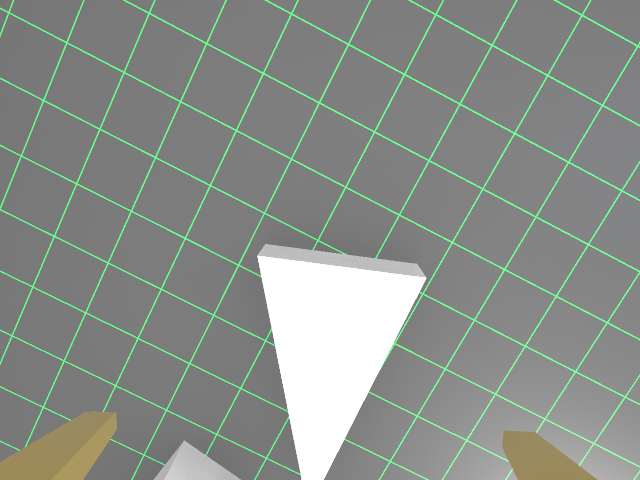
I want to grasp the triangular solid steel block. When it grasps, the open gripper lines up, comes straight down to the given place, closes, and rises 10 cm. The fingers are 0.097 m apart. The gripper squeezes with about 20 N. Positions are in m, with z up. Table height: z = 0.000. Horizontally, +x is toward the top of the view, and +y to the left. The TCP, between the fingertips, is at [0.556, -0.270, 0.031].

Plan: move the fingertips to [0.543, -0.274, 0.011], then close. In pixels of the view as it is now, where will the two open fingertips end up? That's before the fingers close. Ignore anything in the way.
[160, 428] and [493, 443]

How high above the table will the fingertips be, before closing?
0.011 m

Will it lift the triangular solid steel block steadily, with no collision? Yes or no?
Yes

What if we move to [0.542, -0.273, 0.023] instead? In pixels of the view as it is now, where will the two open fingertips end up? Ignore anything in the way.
[143, 452] and [502, 469]
